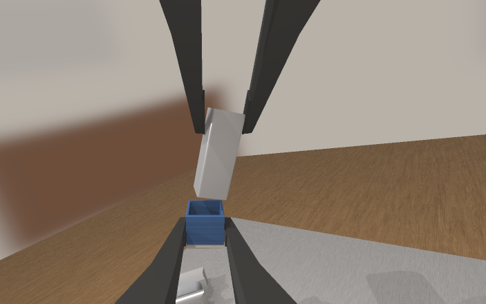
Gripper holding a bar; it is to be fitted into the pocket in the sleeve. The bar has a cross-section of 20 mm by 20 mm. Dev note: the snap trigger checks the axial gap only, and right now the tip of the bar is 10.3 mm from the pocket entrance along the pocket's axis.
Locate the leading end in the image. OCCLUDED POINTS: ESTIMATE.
[209, 192]
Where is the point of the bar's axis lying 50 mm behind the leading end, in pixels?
[224, 118]
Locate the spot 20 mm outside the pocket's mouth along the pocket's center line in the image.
[205, 179]
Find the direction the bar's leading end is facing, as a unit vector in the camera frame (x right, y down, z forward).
[-0.18, 0.95, 0.26]
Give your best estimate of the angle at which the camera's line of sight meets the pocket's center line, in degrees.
64°
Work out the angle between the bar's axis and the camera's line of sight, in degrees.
69°
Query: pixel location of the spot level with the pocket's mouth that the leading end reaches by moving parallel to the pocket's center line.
[209, 206]
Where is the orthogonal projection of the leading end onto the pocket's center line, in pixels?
[205, 193]
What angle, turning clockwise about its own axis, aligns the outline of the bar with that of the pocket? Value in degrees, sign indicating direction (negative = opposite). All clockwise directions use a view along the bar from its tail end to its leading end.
10
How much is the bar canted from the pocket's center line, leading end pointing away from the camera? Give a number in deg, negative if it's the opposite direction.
0
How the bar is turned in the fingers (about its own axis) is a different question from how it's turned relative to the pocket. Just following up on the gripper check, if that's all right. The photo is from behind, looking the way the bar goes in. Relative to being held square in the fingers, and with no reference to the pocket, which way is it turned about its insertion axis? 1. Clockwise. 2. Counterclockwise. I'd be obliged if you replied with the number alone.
2
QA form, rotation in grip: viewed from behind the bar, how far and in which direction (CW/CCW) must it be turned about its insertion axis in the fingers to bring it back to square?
10° CW
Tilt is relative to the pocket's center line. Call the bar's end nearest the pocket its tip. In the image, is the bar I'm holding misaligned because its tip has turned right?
No
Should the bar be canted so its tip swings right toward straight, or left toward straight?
Right
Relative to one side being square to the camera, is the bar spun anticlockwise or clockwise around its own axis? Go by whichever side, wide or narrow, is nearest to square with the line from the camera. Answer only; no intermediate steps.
Anticlockwise
